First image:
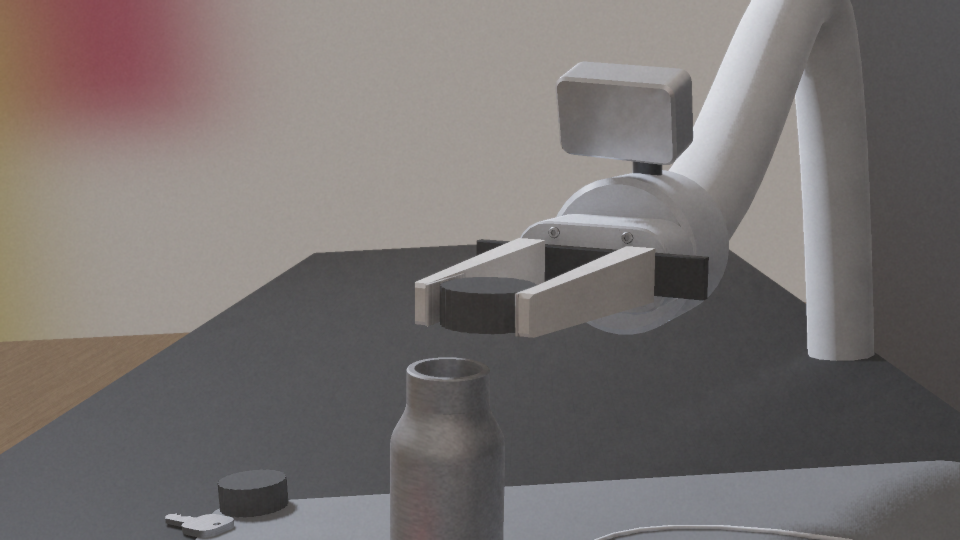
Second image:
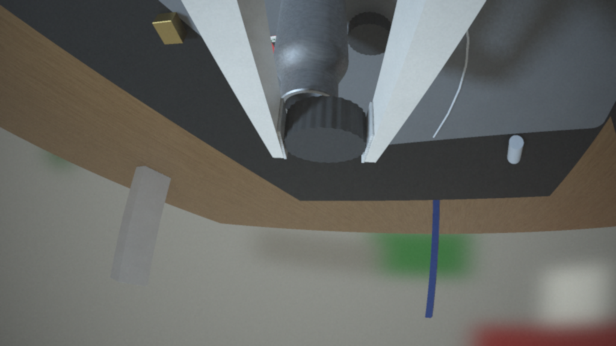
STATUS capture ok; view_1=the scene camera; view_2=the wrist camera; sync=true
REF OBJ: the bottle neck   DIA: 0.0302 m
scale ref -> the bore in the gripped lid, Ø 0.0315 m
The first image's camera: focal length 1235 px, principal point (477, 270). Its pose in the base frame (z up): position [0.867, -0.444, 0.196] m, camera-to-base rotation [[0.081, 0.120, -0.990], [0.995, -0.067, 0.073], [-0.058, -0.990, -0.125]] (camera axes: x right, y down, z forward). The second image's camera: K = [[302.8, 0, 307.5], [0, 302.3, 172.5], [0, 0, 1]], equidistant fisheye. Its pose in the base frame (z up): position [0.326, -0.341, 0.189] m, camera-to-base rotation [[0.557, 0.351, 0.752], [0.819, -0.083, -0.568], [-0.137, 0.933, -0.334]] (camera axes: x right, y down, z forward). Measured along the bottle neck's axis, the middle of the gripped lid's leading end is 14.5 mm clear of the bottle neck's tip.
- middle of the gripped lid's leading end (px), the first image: (488, 323)
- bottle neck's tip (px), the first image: (448, 368)
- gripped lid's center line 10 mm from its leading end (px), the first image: (488, 297)
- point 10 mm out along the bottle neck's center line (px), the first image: (448, 341)
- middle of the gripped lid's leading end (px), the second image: (326, 117)
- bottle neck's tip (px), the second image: (308, 105)
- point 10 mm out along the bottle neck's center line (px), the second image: (308, 123)
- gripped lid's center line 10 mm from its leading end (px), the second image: (325, 137)
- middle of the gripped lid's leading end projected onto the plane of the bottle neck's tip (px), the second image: (326, 90)
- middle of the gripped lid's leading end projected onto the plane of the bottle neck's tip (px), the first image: (487, 362)
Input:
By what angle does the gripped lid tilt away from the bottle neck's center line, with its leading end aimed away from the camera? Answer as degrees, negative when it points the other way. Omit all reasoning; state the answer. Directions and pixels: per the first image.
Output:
-2
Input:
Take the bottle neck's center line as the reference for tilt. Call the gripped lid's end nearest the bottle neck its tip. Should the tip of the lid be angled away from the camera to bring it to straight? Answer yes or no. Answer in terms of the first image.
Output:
yes
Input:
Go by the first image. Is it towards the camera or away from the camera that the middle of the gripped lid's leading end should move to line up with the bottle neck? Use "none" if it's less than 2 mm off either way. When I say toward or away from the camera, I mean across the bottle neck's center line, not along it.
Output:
towards
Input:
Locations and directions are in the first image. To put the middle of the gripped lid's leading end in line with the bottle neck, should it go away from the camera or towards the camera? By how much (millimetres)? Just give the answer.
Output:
towards, 8.4 mm
